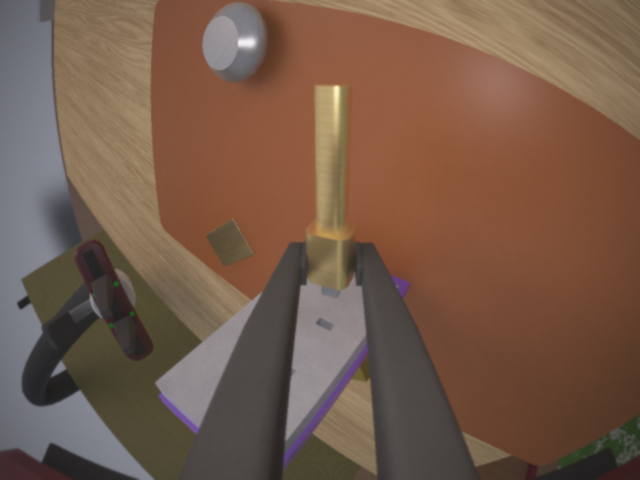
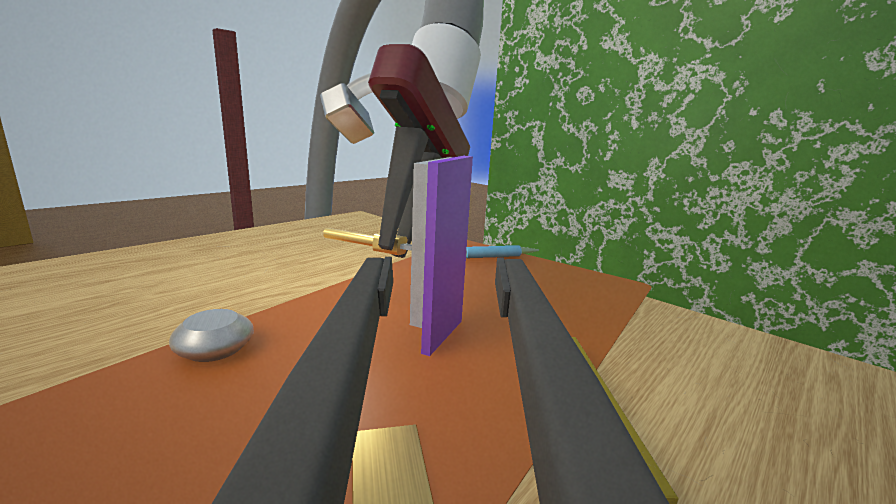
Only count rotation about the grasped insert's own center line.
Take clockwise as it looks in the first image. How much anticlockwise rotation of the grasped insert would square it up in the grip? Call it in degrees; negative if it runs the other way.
22
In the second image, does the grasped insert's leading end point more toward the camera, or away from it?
toward
